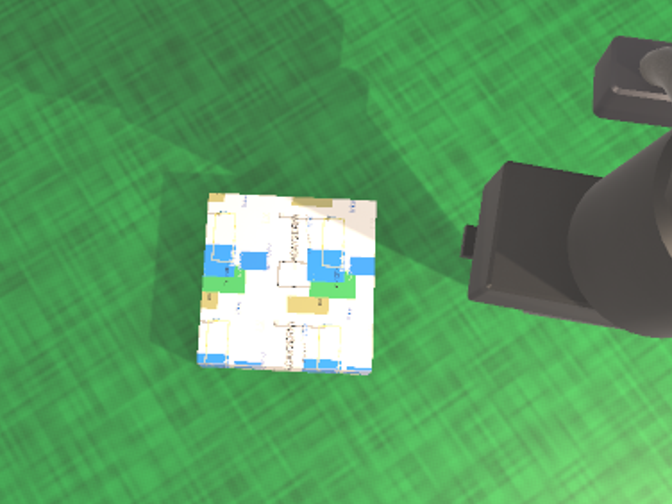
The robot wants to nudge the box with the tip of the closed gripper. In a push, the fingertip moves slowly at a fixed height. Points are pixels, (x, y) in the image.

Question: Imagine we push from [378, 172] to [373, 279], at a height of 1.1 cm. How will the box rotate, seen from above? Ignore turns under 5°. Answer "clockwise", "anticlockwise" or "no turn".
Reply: clockwise
